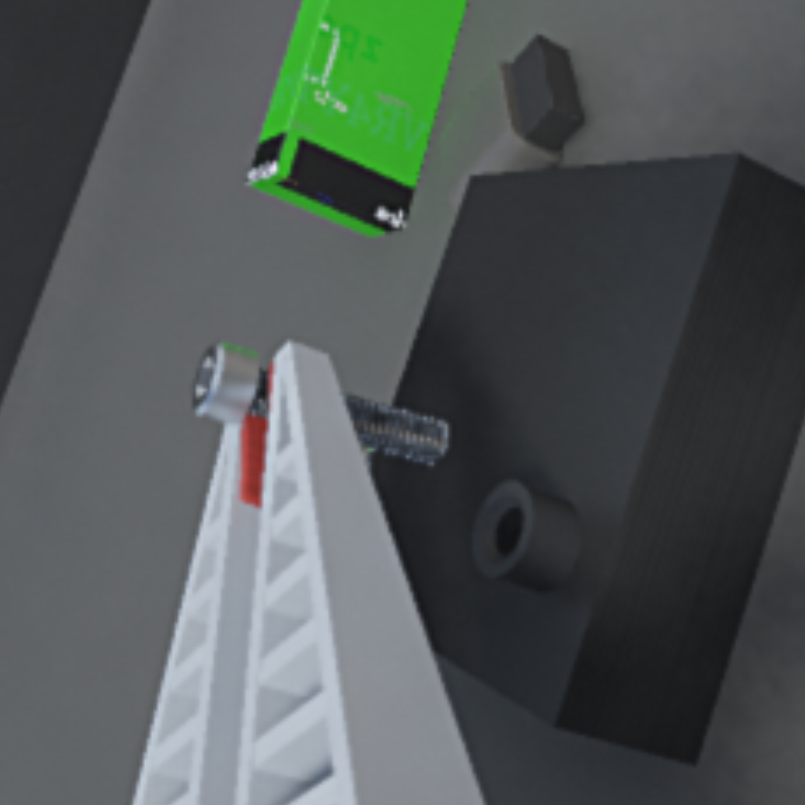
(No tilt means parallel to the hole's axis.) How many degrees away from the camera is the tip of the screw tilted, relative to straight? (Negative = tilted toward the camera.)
-4°
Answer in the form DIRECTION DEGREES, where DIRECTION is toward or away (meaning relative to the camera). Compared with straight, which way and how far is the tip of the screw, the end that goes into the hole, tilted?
toward 4
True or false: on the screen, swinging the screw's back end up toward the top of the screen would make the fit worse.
False
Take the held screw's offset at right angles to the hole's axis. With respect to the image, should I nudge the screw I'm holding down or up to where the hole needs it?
down
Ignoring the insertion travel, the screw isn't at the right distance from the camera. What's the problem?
It's too far from the camera.
